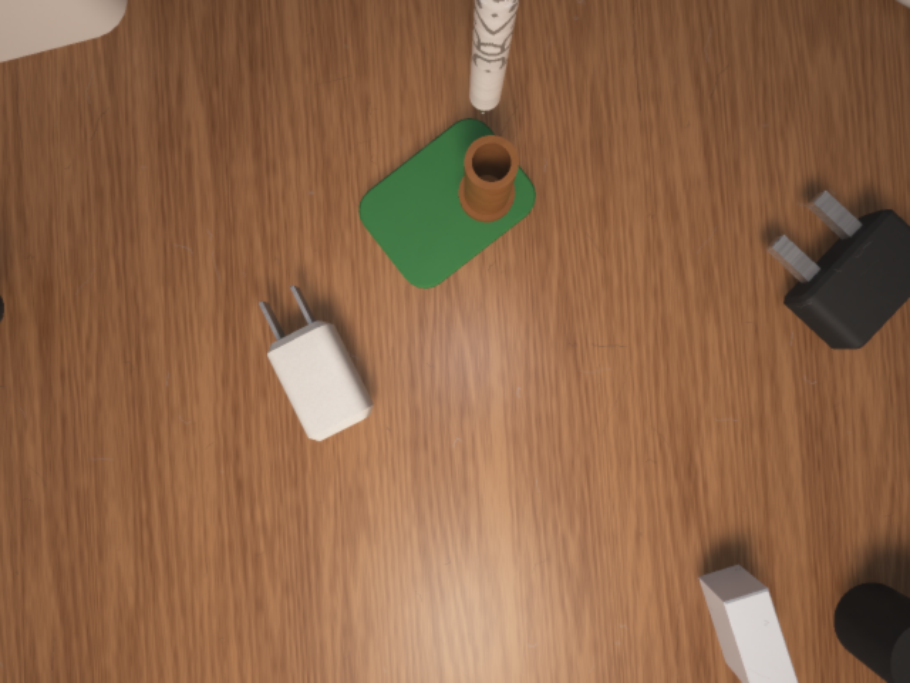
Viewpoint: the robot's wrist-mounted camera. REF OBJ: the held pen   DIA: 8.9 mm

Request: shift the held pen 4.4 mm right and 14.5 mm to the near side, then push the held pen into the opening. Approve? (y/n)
Yes. It's already straight, so go ahead.
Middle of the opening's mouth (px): (491, 162)
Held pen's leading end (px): (482, 112)
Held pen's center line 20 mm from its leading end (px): (486, 79)
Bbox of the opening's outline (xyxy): [471, 142, 511, 182]
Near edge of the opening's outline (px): (489, 181)
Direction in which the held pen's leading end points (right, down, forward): [-0.01, -0.02, 1.00]
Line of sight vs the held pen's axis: 23.7°
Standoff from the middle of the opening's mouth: 1.2 mm
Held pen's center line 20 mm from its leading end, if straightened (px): (485, 76)
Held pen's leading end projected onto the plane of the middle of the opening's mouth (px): (482, 114)
